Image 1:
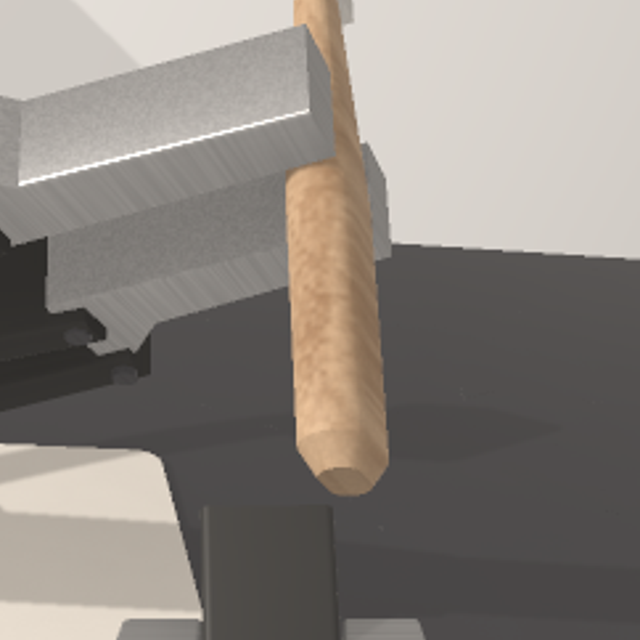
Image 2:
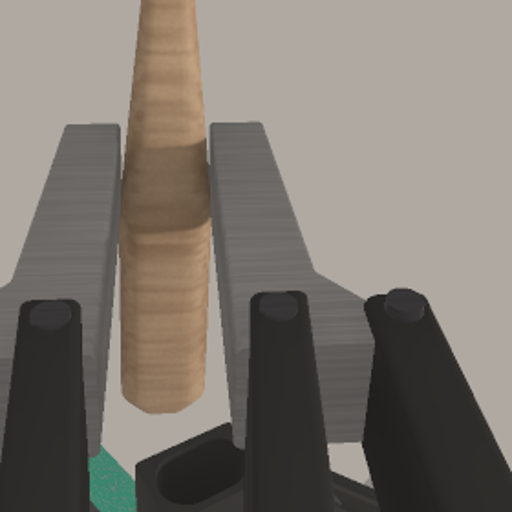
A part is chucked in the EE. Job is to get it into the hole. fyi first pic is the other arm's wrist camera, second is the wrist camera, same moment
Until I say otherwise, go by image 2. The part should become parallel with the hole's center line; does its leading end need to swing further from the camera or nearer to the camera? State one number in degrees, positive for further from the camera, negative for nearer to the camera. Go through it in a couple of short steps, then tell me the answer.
If it were straight, the part would be seen about 45° from end-on
It's seen about 45° from end-on
Its rear end leans 45 - 45 = 0°
Answer: 0

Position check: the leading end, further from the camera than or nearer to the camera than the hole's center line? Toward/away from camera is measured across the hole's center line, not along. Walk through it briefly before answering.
Image 2: leading end at (163, 401), hole at (201, 469)
Image 1: leading end at (345, 481), hole at (264, 539)
Let g be the gap along the axis, d the offset away from image 2's camera, and s the offset to the right in image 2
s ≈ -7.9 mm
In image 2 it looks 12.4 mm out along the axis: 0.65 g + 0.76 d + 0.03 s = 12.4
In image 1 it looks 7.5 mm out along the axis: 0.93 g + 0.16 d + 0.33 s = 7.5
Solving: g = 9.4 mm, d = 8.6 mm
Answer: Further

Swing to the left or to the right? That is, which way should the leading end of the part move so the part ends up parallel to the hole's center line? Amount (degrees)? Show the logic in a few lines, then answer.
Leading end at (163, 401)
50 mm back along its center line: (165, 188)
If it were straight, that would be at (163, 188)
The difference has a component of 2.6 px to the right
At about 5.65 px/mm, that's 2.6 / 5.65 = 0.5 mm
Its rear end leans asin(0.5 / 50) = 1° that way, so its leading end points to the left
Answer: 1° right

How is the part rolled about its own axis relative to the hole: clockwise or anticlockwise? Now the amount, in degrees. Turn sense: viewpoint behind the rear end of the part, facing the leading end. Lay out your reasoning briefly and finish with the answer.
Across its leading end, its midline runs from (138, 402) to (187, 401)
Matched to the hole, that would run from (140, 411) to (184, 393)
So it's rolled about 26° clockwise
Answer: 26° clockwise

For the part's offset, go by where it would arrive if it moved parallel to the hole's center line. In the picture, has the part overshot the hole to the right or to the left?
It has overshot to the left.
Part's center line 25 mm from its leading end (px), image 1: (335, 320)
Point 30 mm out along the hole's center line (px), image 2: (205, 351)
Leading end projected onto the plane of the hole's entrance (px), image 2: (163, 436)
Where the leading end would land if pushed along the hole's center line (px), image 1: (349, 546)

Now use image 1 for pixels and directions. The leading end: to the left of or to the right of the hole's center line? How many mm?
11.0 mm right

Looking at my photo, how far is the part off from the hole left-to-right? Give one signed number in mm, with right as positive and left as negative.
+11.0 mm
